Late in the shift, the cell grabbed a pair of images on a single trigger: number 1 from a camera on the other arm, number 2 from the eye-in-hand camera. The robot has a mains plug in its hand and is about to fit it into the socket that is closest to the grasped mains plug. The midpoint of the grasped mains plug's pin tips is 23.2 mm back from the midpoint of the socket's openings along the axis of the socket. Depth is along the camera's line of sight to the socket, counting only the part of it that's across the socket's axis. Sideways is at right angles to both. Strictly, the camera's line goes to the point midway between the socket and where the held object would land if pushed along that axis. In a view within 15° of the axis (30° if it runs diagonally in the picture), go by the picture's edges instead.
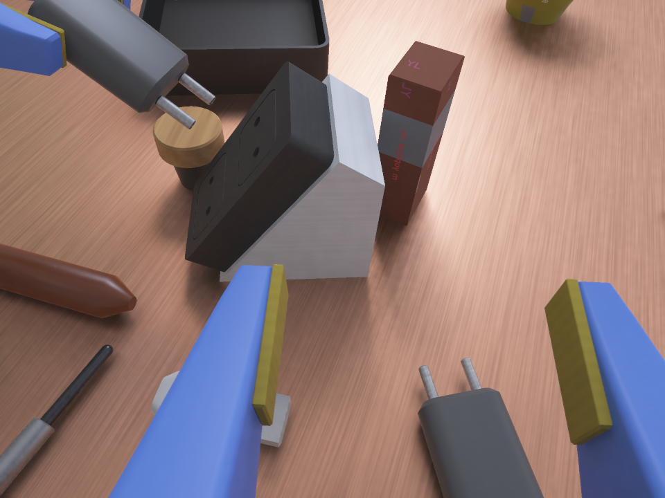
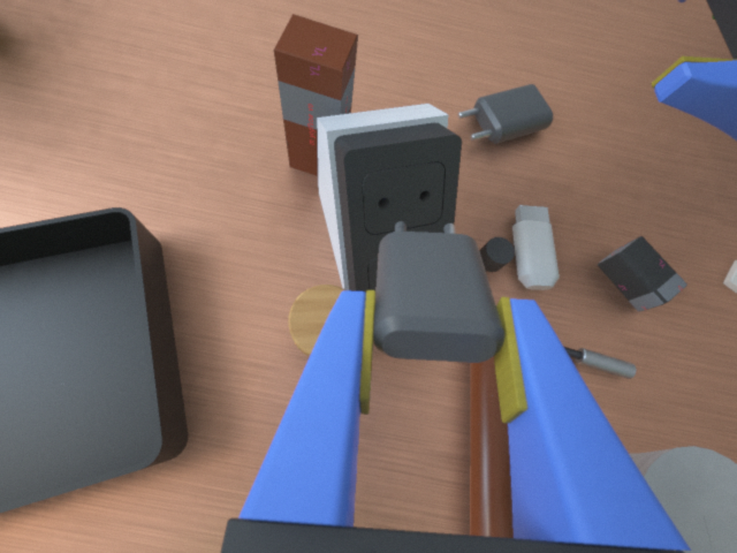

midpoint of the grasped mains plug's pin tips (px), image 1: x=203, y=113
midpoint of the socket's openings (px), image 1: x=256, y=137
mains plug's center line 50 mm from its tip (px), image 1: x=86, y=24
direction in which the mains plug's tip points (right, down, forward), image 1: [0.77, 0.56, 0.30]
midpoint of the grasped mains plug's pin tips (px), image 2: x=424, y=226
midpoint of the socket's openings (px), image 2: x=404, y=199
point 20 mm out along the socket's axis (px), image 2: x=422, y=220
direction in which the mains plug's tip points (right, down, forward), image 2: [0.06, -0.61, 0.79]
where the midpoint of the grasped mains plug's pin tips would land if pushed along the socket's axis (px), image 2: x=404, y=201
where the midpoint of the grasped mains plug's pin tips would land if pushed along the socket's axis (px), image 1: x=255, y=138
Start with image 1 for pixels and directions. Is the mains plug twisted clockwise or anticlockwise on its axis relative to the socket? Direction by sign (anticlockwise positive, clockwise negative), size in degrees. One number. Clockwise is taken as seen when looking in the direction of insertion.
-4
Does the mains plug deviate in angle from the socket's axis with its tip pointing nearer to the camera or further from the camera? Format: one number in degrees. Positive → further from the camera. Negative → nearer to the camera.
-16
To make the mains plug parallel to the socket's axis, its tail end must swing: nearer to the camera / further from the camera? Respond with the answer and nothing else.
nearer
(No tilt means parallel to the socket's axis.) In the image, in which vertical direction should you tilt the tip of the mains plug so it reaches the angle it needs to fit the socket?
Up
